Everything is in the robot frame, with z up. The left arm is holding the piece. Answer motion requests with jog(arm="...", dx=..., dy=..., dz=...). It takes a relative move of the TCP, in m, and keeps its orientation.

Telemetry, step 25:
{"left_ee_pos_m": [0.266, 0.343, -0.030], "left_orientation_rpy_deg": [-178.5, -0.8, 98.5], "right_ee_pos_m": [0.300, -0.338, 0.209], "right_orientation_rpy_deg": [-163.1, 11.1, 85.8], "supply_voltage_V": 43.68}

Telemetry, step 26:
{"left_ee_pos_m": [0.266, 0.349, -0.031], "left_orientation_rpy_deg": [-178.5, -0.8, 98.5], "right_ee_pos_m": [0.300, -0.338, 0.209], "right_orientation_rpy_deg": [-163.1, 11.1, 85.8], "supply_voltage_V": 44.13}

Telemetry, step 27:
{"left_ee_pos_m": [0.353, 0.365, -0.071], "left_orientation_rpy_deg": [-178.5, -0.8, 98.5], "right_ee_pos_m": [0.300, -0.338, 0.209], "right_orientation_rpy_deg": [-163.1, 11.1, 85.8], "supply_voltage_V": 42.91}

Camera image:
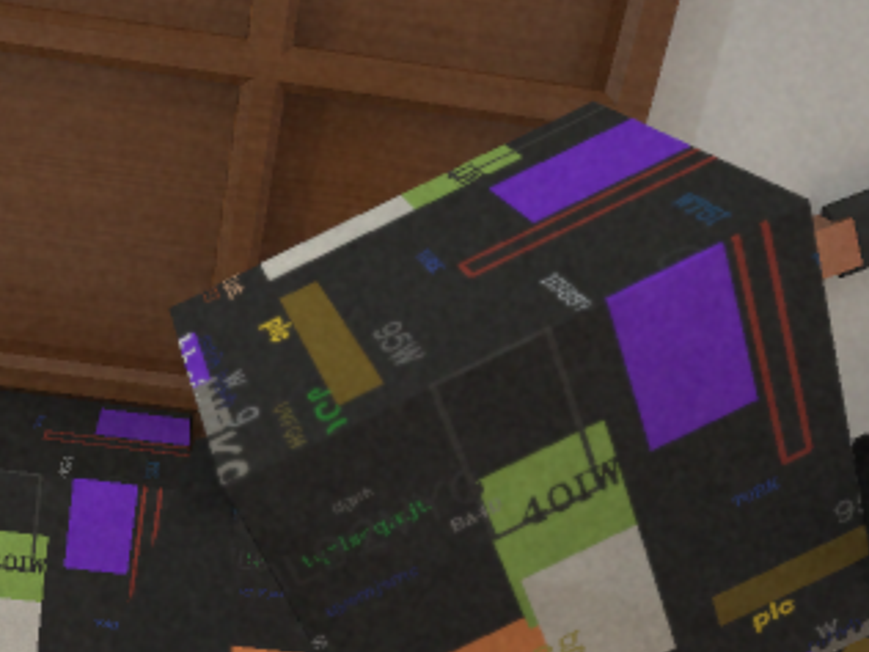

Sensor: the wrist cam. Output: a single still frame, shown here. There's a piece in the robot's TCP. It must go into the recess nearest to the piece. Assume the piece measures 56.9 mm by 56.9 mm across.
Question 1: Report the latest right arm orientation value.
[-163.1, 11.1, 85.8]
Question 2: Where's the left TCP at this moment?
[0.353, 0.365, -0.071]
